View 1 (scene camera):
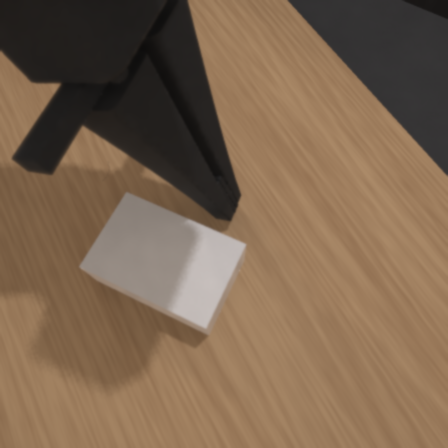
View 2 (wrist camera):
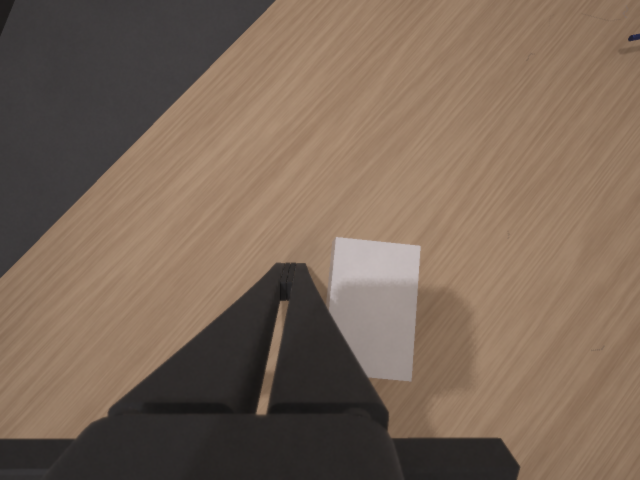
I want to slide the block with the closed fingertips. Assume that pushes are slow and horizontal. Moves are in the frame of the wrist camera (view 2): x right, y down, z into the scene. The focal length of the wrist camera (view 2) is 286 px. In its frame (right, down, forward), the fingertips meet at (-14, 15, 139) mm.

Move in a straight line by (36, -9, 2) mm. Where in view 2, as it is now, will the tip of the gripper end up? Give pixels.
(363, 251)

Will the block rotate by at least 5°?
Yes

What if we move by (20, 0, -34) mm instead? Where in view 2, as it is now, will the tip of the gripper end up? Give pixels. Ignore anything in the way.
(336, 280)
